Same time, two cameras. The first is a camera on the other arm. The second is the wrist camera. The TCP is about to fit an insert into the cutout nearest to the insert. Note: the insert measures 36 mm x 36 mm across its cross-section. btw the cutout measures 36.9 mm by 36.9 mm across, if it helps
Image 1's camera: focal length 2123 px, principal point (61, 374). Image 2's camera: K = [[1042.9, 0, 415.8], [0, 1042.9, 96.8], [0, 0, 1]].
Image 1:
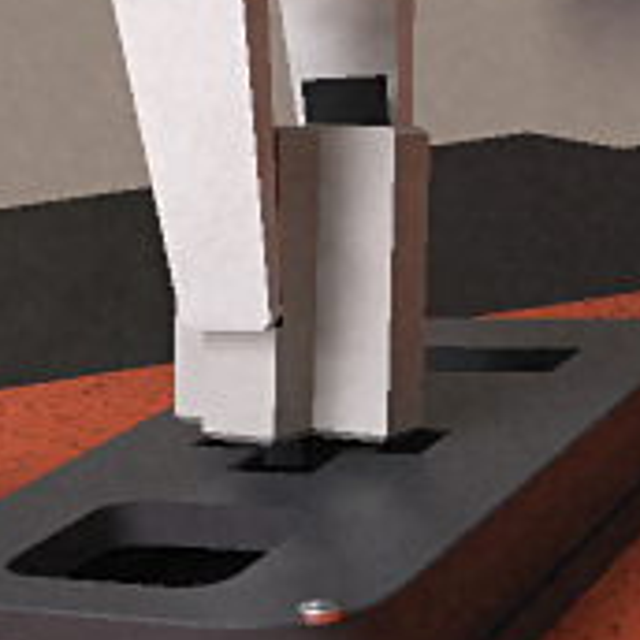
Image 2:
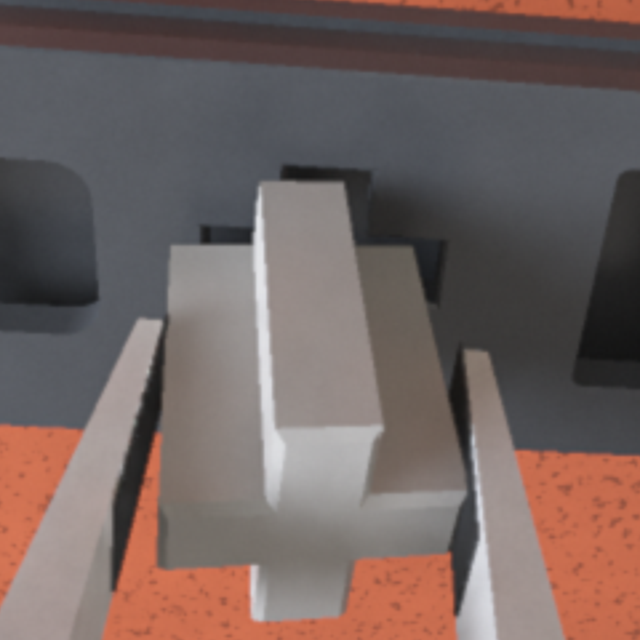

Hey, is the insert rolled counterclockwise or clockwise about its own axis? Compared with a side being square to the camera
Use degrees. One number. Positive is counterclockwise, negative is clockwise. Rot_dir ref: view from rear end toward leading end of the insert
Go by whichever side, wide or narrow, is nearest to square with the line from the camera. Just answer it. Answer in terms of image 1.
-28
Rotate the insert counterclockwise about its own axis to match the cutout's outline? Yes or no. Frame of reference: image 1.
Yes
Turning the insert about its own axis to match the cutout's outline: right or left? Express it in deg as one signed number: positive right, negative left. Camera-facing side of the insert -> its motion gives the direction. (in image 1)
+3
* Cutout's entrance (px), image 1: (319, 437)
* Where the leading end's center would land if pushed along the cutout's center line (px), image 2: (292, 258)
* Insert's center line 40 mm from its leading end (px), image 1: (301, 164)
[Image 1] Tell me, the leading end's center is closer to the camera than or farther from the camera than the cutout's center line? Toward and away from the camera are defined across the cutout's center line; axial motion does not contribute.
Closer
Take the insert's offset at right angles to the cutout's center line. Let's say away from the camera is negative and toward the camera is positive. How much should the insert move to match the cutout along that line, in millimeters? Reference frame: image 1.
-3.7 mm
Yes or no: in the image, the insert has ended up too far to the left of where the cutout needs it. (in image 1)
Yes
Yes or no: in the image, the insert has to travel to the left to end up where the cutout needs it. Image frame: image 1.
No
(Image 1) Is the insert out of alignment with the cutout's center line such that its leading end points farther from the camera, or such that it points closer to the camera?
Closer
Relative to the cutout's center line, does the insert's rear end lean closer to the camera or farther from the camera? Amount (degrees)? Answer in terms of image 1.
Farther, 6 degrees
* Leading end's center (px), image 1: (295, 428)
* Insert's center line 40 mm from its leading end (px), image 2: (310, 495)
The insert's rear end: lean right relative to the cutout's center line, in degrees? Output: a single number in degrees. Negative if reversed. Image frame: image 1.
+6
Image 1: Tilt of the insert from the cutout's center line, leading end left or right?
Left
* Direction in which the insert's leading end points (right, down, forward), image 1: [-0.01, 0.99, 0.12]
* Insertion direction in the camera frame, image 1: [0.11, 0.97, 0.21]
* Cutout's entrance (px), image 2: (322, 268)
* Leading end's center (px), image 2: (290, 270)
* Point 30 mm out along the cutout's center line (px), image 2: (310, 414)
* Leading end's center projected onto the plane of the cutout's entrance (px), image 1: (297, 446)
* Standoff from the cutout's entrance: 2.8 mm
